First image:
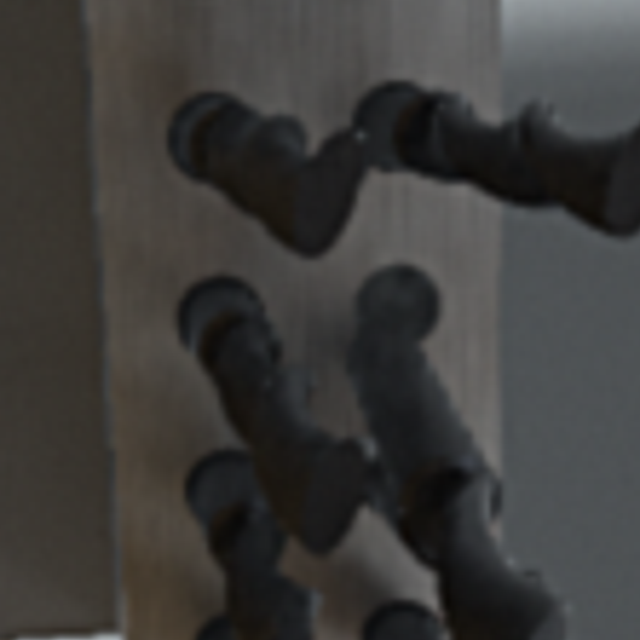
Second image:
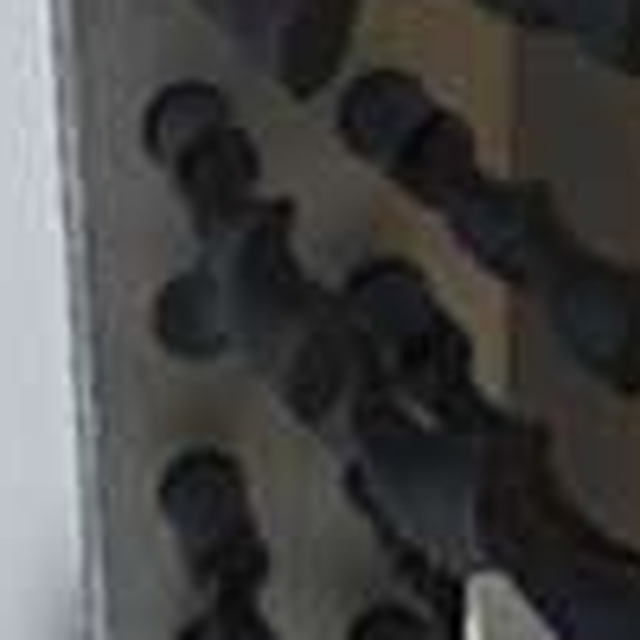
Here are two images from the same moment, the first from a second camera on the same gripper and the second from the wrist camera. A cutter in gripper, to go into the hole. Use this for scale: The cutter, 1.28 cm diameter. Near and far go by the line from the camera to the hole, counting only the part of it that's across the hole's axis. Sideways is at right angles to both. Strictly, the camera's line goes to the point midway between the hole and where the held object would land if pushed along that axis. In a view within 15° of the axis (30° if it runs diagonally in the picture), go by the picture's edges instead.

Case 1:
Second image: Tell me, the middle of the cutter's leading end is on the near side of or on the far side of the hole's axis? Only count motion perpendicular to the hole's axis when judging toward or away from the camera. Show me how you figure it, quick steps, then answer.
The second image: leading end at (228, 283), hole at (197, 315)
The first image: leading end at (383, 359), hole at (397, 307)
Let g be the gap along the axis, d the offset away from the second image's camera, and s the offset to the right in the second image
s ≈ 6.3 mm
In the second image it looks -2.8 mm out along the axis: 0.37 g + 0.93 d - 0.03 s = -2.8
In the first image it looks 3.2 mm out along the axis: 0.31 g - 0.81 d - 0.49 s = 3.2
Solving: g = 6.3 mm, d = -5.3 mm
So: near side
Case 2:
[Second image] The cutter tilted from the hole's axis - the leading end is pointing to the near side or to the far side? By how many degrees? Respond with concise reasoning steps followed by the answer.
If it were straight, the cutter would be seen about 21° from end-on
It's seen about 18° from end-on
Its back end leans 21 - 18 = 3° to the near side, so its leading end points to the far side
So: 3° to the far side
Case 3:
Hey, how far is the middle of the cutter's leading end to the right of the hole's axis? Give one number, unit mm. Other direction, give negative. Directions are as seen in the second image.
6.3
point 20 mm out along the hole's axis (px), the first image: (430, 331)
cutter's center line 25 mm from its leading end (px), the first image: (409, 414)
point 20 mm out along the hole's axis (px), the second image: (216, 364)
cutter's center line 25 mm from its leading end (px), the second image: (272, 323)
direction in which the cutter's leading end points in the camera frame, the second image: [-0.13, -0.11, 0.99]
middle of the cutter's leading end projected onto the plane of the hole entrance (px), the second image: (221, 270)
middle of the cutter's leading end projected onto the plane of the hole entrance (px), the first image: (374, 351)
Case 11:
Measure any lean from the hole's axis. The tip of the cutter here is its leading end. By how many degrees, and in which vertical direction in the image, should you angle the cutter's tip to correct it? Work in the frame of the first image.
6° down
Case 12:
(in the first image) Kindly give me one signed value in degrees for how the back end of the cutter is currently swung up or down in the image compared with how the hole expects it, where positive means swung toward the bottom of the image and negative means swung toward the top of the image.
+6°
